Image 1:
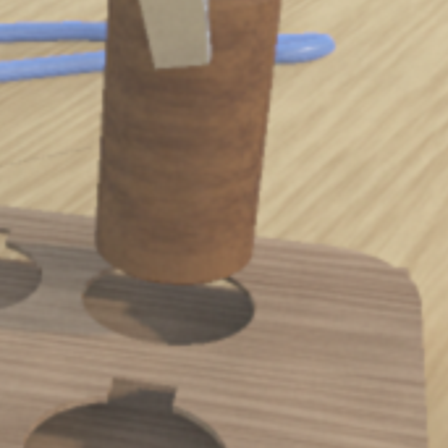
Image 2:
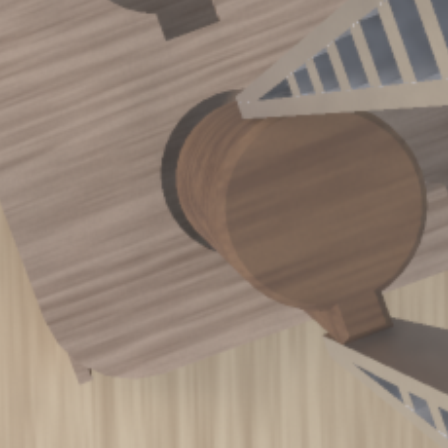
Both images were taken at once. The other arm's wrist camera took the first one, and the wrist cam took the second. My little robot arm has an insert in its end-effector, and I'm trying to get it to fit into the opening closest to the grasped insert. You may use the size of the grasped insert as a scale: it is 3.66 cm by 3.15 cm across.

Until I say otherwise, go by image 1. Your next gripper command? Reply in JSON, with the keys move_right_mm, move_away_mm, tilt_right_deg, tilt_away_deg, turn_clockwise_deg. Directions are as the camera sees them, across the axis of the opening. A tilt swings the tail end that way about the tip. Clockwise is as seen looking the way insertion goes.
{"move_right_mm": -0.1, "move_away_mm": 0.1, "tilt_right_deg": 0, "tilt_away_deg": 0, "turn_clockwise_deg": 0}
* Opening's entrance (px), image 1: (167, 300)
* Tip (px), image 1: (172, 250)
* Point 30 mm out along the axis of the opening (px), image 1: (179, 166)
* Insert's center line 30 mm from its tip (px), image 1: (184, 110)
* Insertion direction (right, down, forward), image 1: [-0.01, 0.88, 0.47]
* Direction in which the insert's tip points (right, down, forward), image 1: [-0.01, 0.88, 0.47]
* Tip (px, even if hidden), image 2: (254, 177)
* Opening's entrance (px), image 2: (245, 173)
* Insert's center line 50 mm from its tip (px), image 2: (313, 203)
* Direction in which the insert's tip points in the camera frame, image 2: [0.01, -0.06, 1.00]
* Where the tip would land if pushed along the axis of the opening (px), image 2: (244, 172)
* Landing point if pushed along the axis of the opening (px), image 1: (168, 300)
